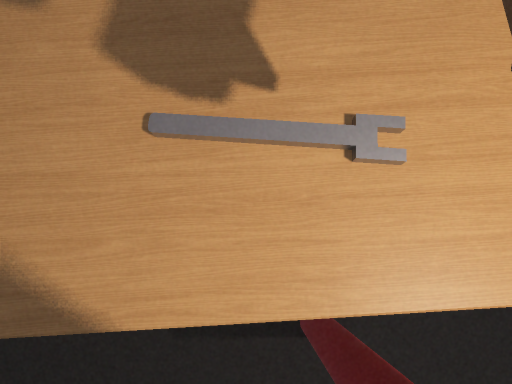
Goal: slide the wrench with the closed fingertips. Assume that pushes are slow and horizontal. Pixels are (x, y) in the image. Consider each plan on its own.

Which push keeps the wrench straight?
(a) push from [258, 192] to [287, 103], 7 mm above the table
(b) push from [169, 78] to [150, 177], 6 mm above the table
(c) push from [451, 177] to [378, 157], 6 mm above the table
(c)

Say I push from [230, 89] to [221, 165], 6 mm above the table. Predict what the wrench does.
It slides, and turns counterclockwise by about 25° (seen from above).

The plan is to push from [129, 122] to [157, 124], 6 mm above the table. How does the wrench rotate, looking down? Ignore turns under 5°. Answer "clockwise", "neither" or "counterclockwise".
neither

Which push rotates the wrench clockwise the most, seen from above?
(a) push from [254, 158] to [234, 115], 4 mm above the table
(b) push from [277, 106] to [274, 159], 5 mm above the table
(a)

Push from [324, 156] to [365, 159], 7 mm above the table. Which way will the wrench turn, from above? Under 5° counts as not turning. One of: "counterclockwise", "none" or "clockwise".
none
